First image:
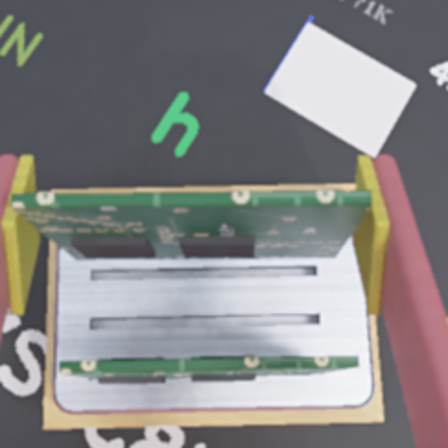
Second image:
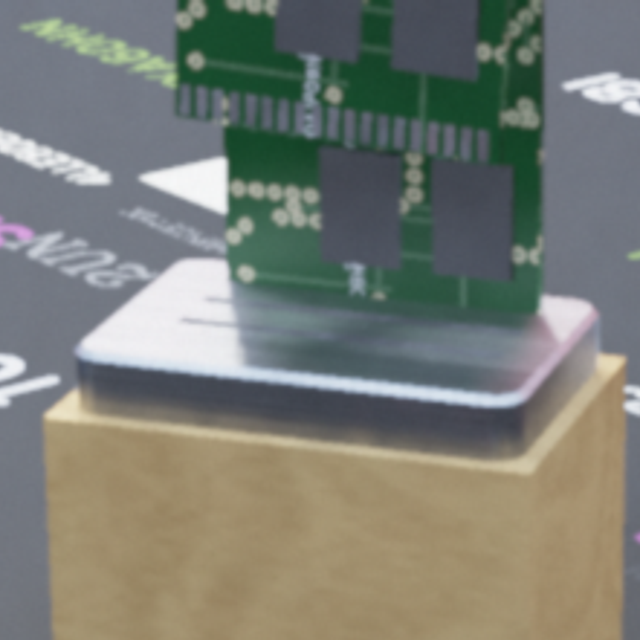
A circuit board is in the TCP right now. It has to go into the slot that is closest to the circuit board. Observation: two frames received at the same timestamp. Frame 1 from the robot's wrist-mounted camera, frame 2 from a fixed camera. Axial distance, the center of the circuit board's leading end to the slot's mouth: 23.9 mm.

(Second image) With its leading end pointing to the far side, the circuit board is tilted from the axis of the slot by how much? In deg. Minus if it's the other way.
1
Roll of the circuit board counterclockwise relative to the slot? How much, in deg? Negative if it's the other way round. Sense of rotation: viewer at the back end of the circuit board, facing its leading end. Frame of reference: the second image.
-1
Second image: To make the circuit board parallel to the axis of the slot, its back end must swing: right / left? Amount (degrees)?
3° left
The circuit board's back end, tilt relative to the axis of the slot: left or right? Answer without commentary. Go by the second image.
right
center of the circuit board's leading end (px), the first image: [205, 254]
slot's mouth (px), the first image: [204, 272]
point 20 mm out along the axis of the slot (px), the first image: [205, 257]
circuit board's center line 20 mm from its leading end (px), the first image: [199, 234]
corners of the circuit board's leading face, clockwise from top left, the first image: [77, 249], [334, 248], [334, 259], [77, 260]
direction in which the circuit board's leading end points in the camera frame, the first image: [0.04, 0.36, 0.93]
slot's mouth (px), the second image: [339, 337]
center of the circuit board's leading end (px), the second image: [337, 140]
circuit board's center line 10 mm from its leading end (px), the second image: [340, 55]
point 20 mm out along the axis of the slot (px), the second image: [337, 173]
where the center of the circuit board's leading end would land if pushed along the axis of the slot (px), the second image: [340, 337]
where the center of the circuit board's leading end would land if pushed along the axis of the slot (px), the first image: [203, 272]
